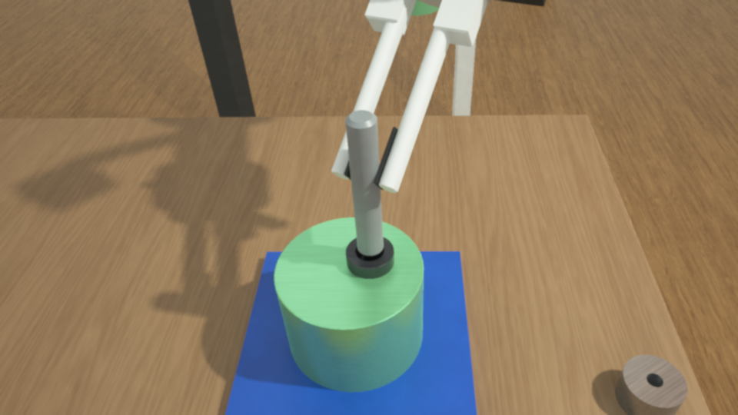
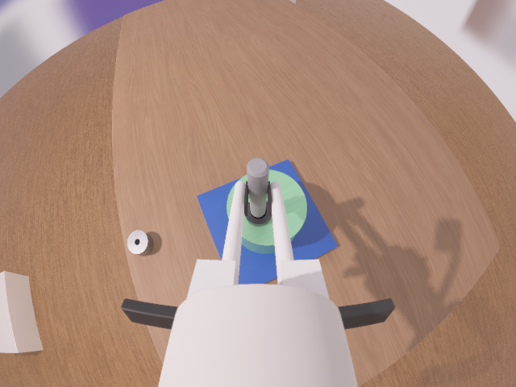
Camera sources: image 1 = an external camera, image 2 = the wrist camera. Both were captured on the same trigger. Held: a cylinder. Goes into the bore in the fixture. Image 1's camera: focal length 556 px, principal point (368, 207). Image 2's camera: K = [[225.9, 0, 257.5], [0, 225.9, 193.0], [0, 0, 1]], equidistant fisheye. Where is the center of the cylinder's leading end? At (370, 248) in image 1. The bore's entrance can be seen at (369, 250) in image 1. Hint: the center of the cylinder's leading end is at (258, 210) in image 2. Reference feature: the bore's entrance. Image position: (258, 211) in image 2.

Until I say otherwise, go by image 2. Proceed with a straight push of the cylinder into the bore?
Yes. It's lined up and straight, so push it straight in.
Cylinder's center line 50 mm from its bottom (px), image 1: (365, 181)
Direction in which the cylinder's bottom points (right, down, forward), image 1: [0.05, 0.75, 0.66]
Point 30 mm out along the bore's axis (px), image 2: (258, 200)
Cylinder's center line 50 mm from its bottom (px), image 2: (258, 190)
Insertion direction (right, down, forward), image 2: [0.00, 0.40, 0.92]
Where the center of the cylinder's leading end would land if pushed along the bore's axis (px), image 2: (258, 211)
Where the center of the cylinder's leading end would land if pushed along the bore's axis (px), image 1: (370, 250)
